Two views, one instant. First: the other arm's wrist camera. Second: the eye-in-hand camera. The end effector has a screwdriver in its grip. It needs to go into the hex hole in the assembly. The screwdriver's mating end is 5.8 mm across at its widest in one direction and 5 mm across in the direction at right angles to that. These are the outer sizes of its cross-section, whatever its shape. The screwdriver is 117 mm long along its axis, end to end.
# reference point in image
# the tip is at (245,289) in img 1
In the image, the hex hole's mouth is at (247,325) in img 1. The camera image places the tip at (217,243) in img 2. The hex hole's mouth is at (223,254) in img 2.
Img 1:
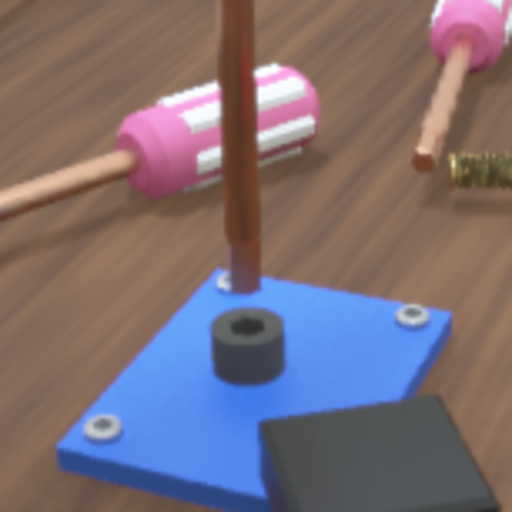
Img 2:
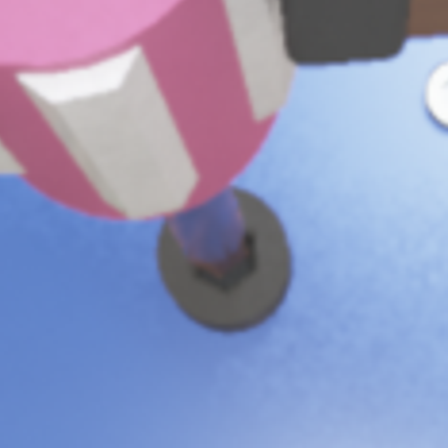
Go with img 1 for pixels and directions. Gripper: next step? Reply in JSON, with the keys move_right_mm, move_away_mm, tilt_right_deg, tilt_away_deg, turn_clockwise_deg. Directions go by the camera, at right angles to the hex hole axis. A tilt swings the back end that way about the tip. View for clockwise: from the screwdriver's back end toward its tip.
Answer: {"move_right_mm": 0.0, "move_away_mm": 0.1, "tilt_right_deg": 0, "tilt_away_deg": 0, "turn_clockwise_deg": 0}
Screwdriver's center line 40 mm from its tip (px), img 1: (236,53)
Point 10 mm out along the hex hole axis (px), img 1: (245,271)
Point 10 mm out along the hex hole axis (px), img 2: (215,238)
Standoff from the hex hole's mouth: 7 mm
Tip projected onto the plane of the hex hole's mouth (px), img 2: (222,254)
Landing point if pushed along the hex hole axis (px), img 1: (247,325)
